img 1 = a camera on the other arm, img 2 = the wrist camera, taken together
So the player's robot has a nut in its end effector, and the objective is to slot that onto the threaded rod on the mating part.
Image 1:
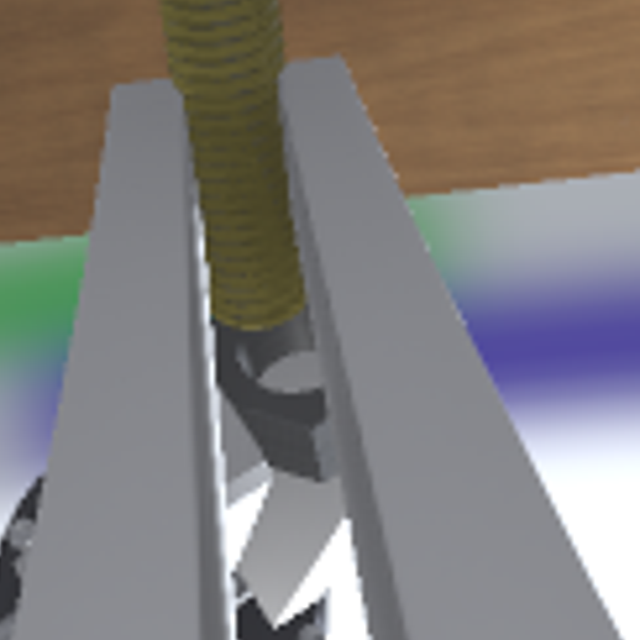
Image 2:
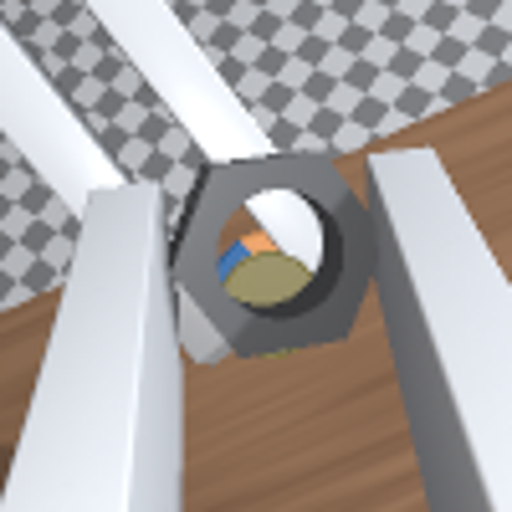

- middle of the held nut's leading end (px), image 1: (296, 341)
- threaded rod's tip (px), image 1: (257, 297)
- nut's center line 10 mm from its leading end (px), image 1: (308, 396)
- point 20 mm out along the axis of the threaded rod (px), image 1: (275, 430)
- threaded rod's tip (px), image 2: (270, 305)
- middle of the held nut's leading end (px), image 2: (263, 245)
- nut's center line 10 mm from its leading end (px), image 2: (280, 254)
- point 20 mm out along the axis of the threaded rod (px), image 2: (270, 313)
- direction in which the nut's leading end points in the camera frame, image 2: [-0.20, -0.06, 0.98]
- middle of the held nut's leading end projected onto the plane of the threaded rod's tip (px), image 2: (263, 245)
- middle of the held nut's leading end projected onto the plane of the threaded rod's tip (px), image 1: (294, 325)

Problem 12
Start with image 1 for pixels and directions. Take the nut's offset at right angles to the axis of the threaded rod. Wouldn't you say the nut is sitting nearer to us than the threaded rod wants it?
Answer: Yes

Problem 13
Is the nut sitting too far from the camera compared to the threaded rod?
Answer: No

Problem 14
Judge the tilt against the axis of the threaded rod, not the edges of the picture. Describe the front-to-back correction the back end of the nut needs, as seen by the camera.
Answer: Leaning toward the camera

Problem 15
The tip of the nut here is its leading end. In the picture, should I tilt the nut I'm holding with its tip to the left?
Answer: No

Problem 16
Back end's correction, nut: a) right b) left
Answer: b

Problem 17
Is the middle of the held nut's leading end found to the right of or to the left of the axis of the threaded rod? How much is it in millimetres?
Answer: right, 3.6 mm

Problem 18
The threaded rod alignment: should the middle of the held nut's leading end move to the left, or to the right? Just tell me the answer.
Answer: left
